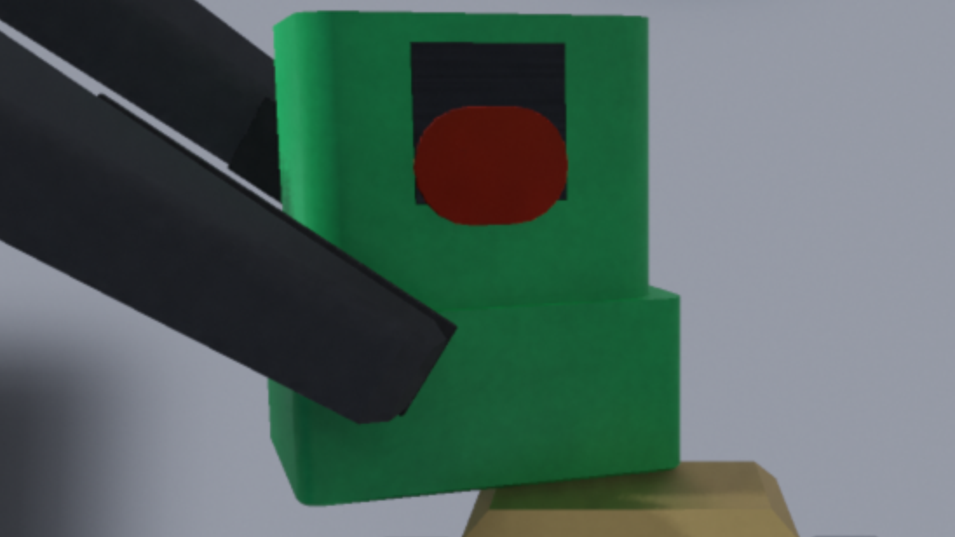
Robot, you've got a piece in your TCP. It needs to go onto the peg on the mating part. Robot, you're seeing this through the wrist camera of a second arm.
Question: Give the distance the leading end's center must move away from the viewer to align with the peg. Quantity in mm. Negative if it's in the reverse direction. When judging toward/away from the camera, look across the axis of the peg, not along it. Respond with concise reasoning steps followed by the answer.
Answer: Leading end at (466, 452), peg at (629, 484)
Gap along the axis ≈ 0.1 mm
Pushed straight on, it lands at (467, 454)
Its miss has a component of 32.9 px away from the viewer
Scale that way ≈ 3.29 px/mm
Offset = 32.9 / 3.29 = 10.0 mm
So: -10.0
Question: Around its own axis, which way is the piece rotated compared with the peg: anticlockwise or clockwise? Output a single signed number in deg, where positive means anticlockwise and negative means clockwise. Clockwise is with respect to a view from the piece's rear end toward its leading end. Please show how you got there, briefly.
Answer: Across its leading end, its midline runs from (282, 470) to (635, 437)
Matched to the peg, that would run from (287, 453) to (647, 452)
So it's rolled about 20° anticlockwise
So: 20
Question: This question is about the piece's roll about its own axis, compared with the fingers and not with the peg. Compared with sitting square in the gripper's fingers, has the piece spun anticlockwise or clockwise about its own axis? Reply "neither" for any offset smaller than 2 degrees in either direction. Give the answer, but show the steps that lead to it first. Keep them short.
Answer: Across its leading end, its midline runs from (282, 470) to (635, 437)
Square in the fingers, that would run from (294, 447) to (646, 458)
So it's rolled about 28° anticlockwise
So: Anticlockwise
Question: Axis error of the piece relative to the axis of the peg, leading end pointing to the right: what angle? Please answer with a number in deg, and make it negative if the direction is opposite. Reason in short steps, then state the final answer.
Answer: Leading end at (466, 452)
30 mm back along its center line: (457, 88)
If it were straight, that would be at (457, 88)
The difference has a component of 0.0 px to the left
At about 12.56 px/mm, that's 0.0 / 12.56 = 0.0 mm
Its rear end leans asin(0.0 / 30) = 0° that way
So: 0
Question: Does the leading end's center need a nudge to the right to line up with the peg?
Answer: Yes
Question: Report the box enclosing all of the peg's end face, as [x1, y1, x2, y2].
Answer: [488, 461, 771, 510]
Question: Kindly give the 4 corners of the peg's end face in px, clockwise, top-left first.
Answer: (505, 462), (754, 461), (771, 509), (488, 510)
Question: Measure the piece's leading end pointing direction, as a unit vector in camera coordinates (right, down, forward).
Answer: [0.01, 0.98, 0.18]
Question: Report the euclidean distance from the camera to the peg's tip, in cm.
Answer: 10.3 cm
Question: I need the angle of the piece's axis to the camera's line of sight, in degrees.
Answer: 75
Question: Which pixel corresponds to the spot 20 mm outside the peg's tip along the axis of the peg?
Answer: (628, 223)
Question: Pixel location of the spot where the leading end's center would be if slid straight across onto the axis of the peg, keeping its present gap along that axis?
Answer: (629, 482)
